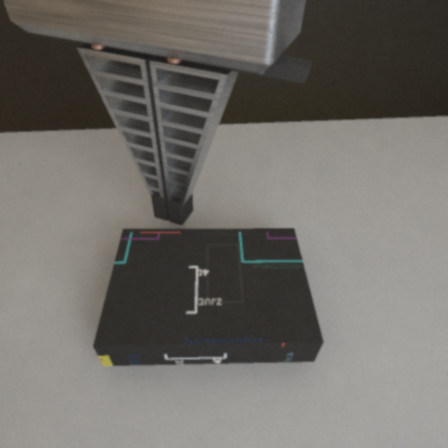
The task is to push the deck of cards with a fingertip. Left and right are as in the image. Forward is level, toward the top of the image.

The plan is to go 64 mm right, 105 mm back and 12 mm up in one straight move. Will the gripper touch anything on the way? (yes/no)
yes
